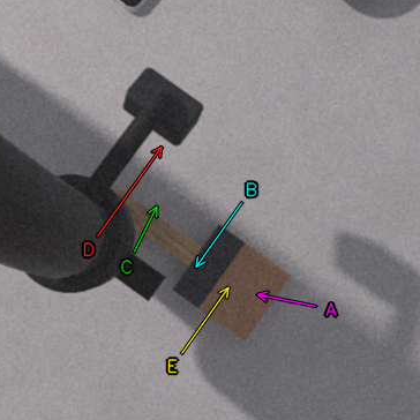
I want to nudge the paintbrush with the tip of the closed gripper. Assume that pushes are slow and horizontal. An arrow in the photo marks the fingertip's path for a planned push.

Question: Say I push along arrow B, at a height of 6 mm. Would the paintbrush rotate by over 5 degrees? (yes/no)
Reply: no
